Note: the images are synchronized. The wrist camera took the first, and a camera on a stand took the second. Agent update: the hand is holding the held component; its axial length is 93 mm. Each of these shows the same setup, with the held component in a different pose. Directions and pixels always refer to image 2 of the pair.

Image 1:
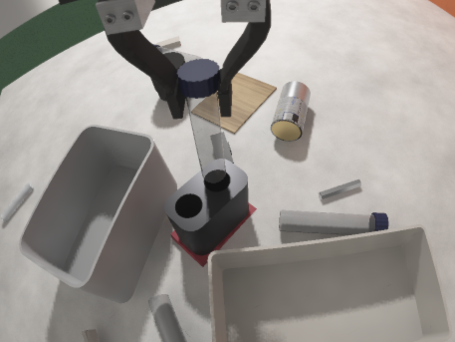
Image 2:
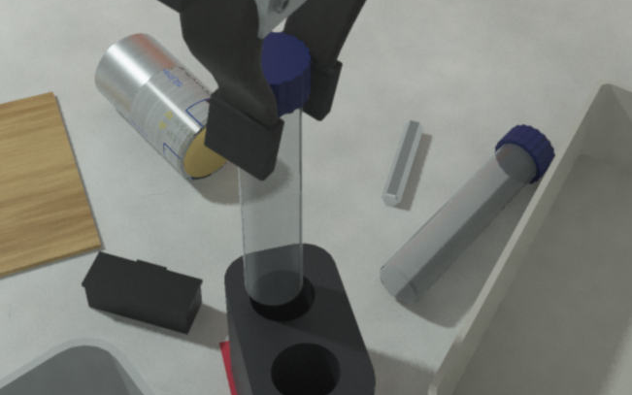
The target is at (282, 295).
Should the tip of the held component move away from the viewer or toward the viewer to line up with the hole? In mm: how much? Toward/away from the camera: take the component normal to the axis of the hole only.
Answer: away, 0.3 mm
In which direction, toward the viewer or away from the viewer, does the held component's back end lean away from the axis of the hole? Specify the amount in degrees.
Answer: 0°
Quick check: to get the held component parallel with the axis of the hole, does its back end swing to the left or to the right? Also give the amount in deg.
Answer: 0°
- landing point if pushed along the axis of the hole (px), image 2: (274, 296)
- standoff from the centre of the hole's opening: 6.1 mm

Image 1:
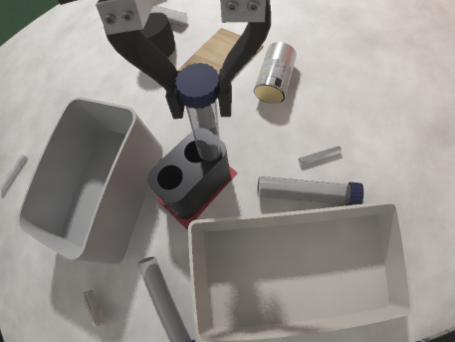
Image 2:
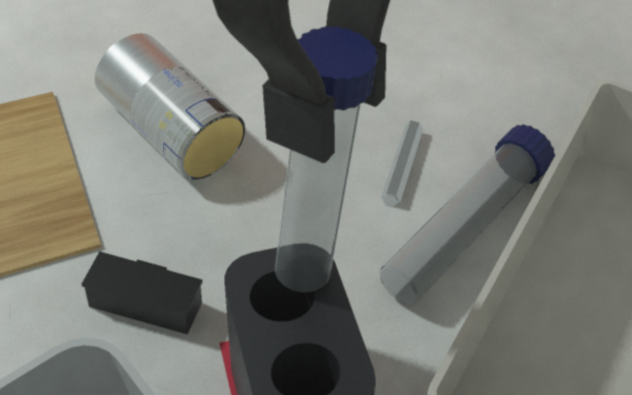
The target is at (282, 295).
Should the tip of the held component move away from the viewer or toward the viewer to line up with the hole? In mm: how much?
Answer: toward, 8.5 mm
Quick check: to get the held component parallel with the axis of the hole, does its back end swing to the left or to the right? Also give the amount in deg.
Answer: left, 6°
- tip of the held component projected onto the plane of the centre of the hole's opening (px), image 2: (302, 274)
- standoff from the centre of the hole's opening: 1.3 mm

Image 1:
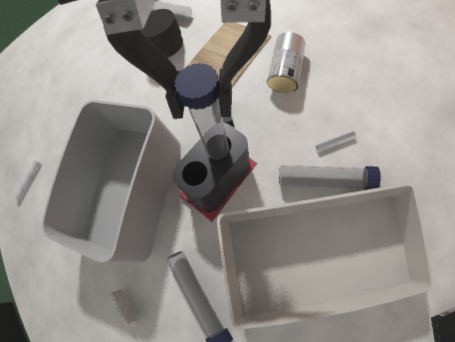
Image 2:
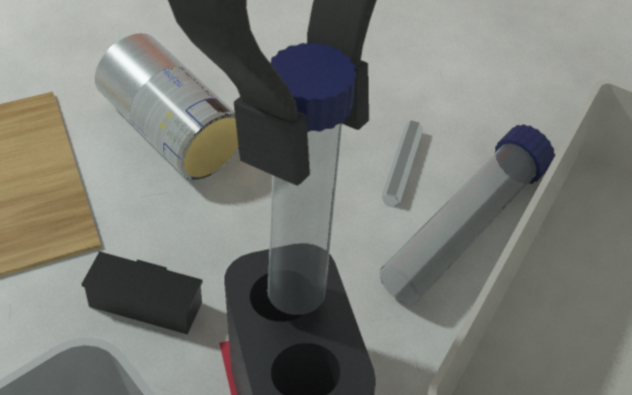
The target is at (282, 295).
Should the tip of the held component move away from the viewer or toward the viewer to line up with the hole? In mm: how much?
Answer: away, 3.6 mm
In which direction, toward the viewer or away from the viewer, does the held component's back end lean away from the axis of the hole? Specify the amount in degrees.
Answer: toward, 1°
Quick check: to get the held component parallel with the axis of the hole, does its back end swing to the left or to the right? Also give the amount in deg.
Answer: left, 3°
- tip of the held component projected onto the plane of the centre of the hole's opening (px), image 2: (296, 303)
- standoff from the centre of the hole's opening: 5.5 mm

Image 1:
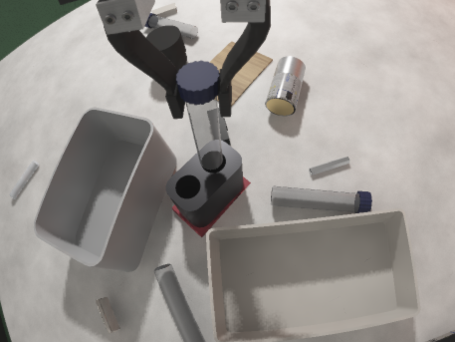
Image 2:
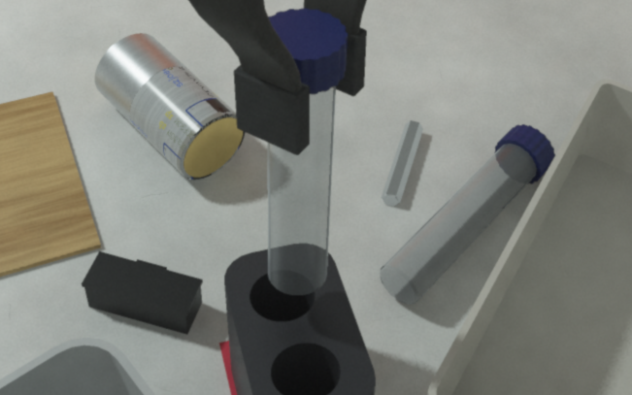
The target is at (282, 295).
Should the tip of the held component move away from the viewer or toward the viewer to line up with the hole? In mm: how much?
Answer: away, 3.3 mm
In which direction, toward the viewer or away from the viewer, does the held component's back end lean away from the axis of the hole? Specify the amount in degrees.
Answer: away, 2°
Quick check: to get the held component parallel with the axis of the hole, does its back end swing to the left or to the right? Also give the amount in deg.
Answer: left, 1°
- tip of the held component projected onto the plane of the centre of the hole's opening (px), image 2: (297, 302)
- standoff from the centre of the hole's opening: 14.2 mm
